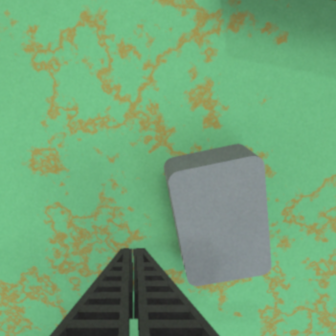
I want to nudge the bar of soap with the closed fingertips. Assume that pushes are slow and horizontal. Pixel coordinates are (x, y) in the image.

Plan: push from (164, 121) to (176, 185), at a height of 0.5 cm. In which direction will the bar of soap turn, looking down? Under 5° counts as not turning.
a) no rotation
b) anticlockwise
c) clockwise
b
